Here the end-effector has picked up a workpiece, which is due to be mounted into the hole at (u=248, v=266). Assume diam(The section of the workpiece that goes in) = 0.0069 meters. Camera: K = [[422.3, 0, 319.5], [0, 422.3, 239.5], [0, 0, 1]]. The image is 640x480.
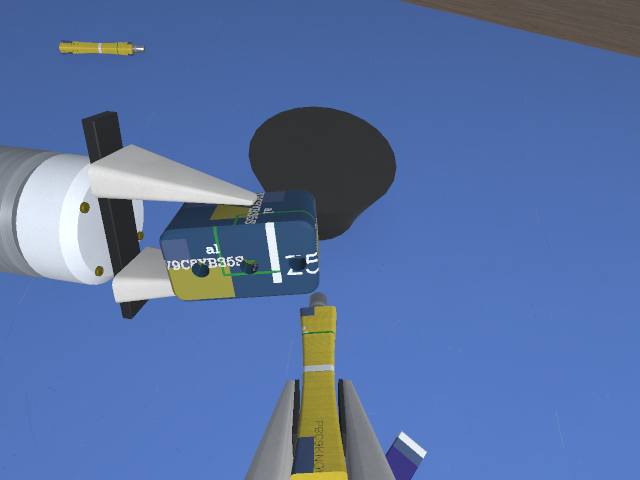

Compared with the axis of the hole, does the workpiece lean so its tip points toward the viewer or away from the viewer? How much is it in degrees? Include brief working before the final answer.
Tip at (318, 298)
50 mm back along its center line: (318, 400)
If it were straight, that would be at (318, 399)
The difference has a component of 0.9 px away from the viewer
At about 2.48 px/mm, that's 0.9 / 2.48 = 0.4 mm
Its back end leans asin(0.4 / 50) = 0° that way
Final answer: 0 degrees
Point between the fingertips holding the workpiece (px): (318, 389)
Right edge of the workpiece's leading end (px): (325, 299)
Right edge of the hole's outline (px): (257, 267)
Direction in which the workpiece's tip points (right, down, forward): [-0.01, -0.47, 0.88]
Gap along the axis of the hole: 22.0 mm
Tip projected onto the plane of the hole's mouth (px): (317, 269)
